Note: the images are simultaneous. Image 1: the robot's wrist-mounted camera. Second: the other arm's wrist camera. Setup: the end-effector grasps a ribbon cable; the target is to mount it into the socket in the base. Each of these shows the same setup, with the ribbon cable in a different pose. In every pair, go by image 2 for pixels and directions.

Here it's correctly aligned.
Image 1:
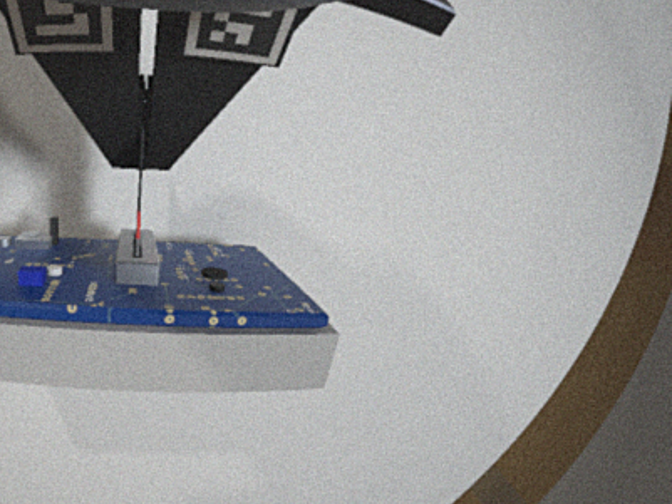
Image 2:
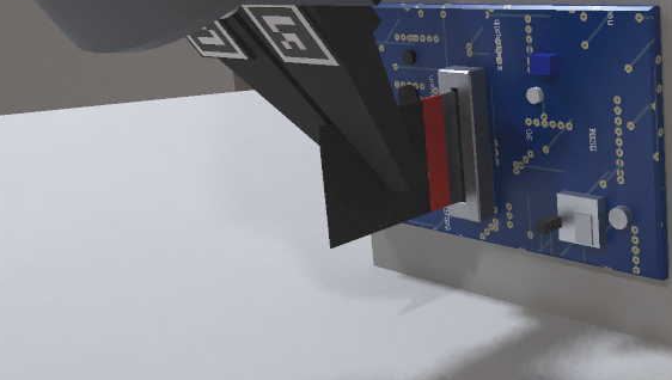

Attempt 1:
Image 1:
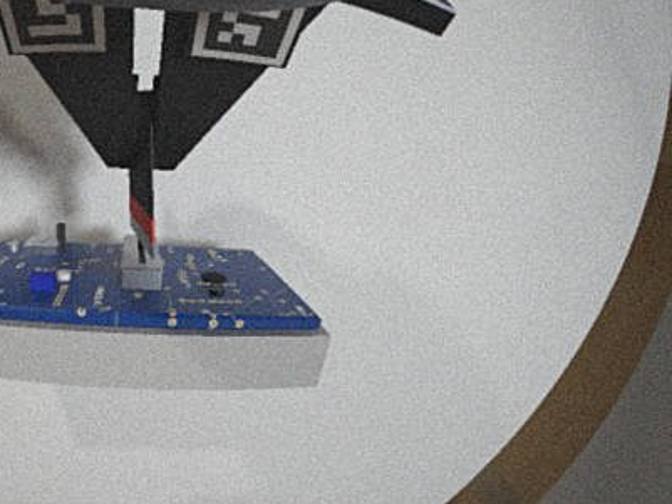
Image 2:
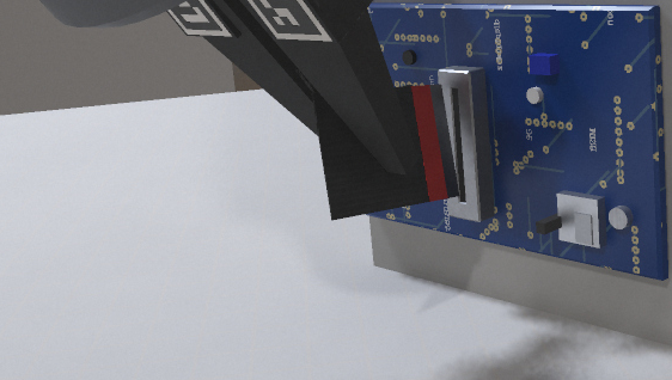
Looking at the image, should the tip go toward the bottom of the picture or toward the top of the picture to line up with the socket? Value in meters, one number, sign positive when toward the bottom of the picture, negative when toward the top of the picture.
0.0019
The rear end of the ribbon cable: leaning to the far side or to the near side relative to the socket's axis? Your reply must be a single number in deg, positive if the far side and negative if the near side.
-7
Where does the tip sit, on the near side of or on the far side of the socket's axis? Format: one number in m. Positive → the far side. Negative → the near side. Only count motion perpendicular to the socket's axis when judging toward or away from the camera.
-0.0007
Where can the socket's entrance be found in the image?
(458, 146)
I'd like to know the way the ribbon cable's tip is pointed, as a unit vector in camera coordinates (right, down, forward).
[0.67, -0.08, 0.73]

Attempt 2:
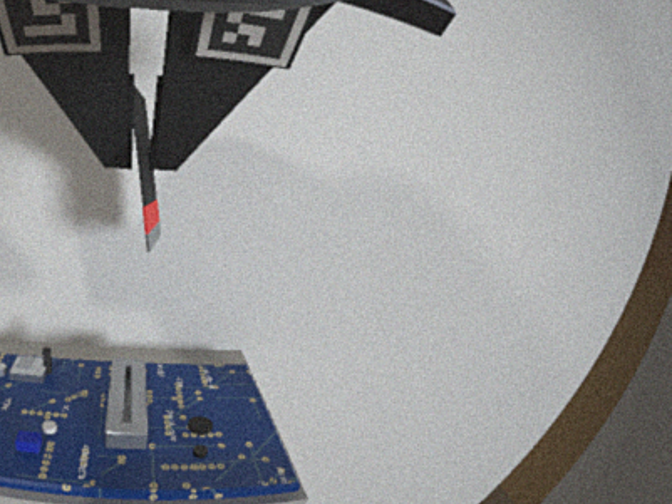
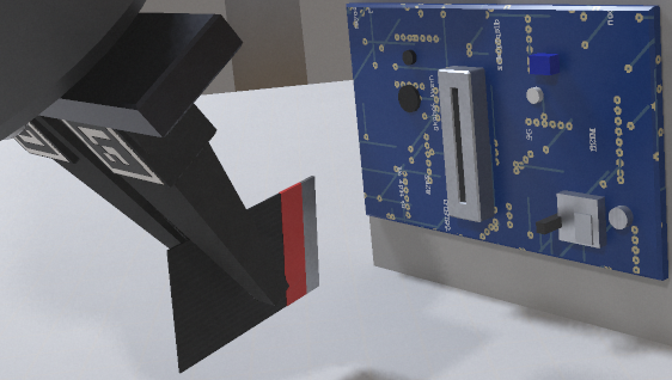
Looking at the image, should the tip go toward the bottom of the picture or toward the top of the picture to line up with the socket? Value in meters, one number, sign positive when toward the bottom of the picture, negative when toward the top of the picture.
-0.0076
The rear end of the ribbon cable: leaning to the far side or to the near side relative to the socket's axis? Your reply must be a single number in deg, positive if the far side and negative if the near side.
-7
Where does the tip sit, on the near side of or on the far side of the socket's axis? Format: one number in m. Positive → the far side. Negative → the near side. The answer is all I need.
0.0082
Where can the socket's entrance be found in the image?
(458, 146)
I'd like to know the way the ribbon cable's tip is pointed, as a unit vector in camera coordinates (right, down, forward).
[0.60, -0.30, 0.74]

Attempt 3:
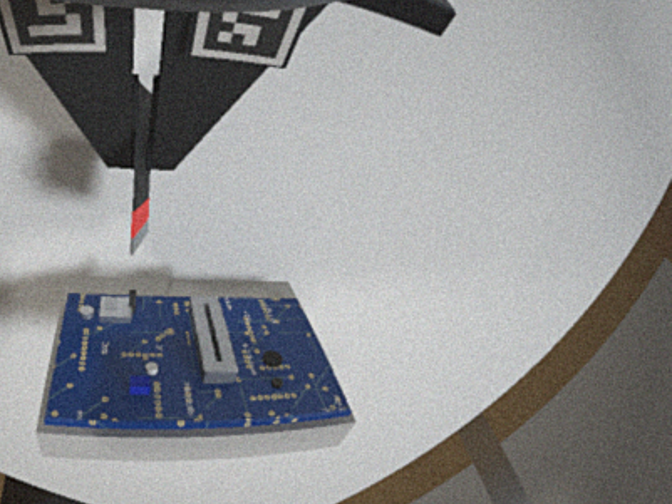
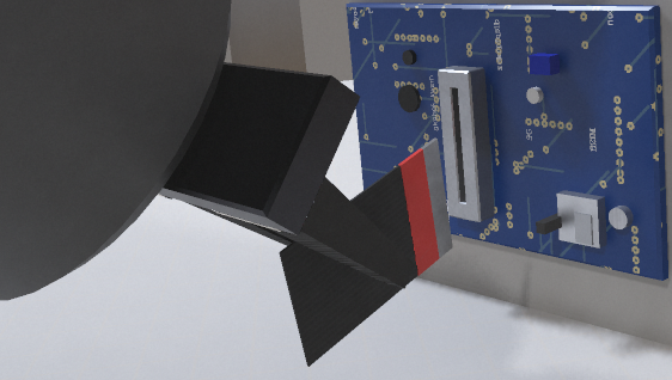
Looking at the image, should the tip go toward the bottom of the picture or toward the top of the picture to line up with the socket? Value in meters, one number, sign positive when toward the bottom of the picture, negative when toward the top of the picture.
-0.0083
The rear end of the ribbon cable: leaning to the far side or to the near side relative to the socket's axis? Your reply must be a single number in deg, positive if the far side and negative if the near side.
6
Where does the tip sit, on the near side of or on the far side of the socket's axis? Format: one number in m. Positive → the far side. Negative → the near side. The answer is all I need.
-0.0225
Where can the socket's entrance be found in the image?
(458, 146)
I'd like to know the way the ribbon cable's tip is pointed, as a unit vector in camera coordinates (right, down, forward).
[0.67, -0.47, 0.58]

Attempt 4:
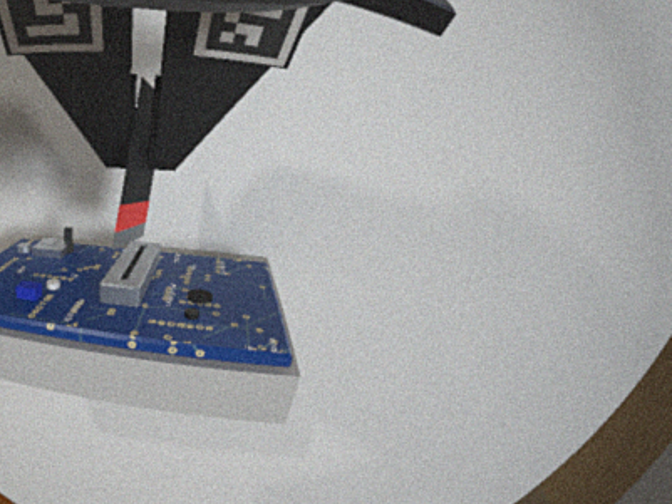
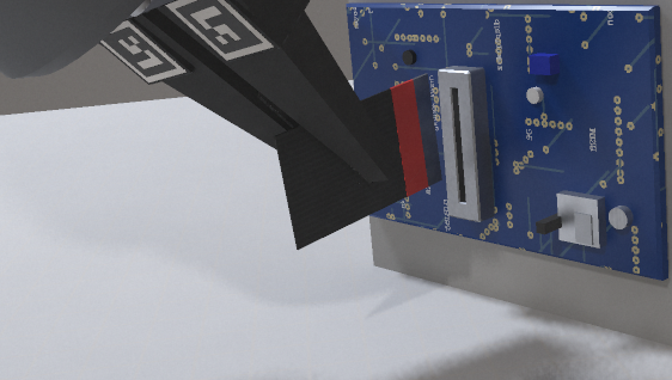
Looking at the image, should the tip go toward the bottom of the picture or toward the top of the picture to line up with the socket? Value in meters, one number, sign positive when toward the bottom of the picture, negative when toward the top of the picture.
0.0054
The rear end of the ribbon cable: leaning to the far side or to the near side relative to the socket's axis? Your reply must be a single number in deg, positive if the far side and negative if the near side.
9
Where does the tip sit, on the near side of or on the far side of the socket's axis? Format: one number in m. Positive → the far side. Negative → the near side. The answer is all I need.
-0.0019
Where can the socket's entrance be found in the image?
(458, 146)
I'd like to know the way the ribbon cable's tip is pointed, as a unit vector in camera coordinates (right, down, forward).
[0.77, -0.34, 0.54]

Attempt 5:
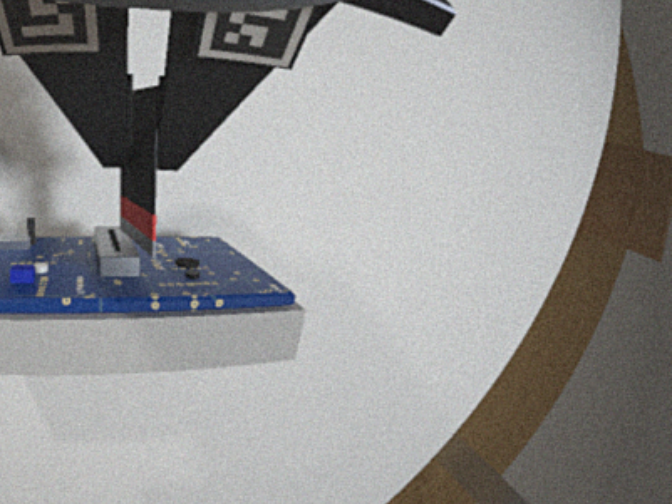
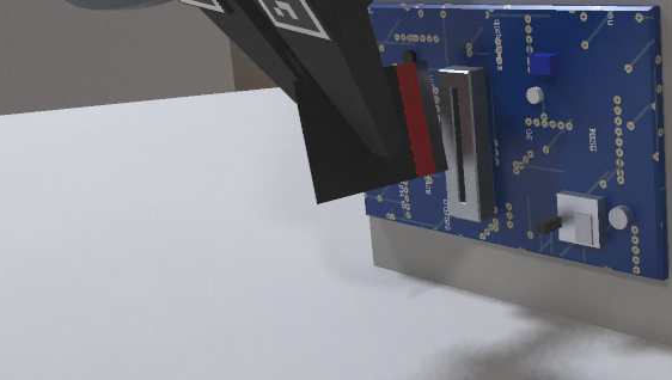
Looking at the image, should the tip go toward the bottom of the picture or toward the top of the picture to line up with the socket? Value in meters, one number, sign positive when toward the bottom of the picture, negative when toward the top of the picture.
0.0079
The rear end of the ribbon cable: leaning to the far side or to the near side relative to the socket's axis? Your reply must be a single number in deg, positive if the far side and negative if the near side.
-3
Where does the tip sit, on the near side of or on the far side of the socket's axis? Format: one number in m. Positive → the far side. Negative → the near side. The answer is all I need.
0.0028
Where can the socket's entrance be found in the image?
(458, 146)
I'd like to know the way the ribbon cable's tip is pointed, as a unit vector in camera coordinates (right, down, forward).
[0.70, -0.15, 0.70]
